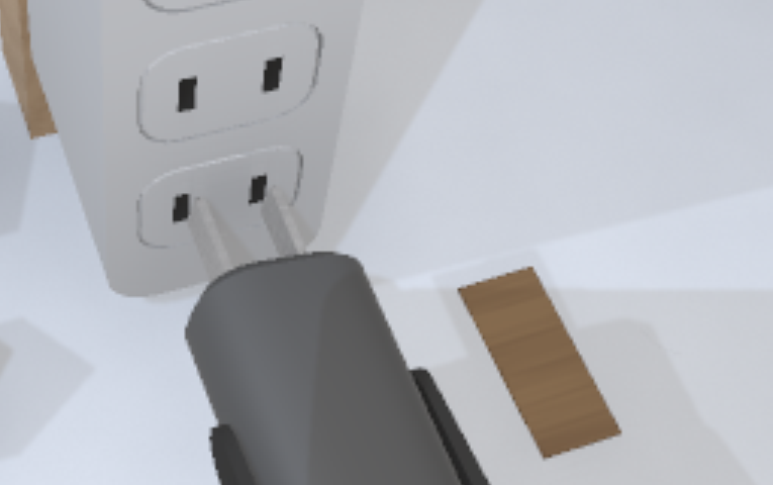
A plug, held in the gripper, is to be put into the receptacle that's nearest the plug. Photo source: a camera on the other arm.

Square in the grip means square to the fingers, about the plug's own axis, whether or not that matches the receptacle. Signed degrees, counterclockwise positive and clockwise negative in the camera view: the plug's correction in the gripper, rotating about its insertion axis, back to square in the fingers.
11°
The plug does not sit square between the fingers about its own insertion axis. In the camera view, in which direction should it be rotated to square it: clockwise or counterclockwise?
Counterclockwise
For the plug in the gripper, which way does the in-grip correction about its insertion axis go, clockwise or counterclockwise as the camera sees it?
counterclockwise
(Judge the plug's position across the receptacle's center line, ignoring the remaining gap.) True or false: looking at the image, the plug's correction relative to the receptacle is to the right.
False
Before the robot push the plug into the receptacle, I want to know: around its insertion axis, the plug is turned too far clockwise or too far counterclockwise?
Too far clockwise
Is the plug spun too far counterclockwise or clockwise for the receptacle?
Clockwise
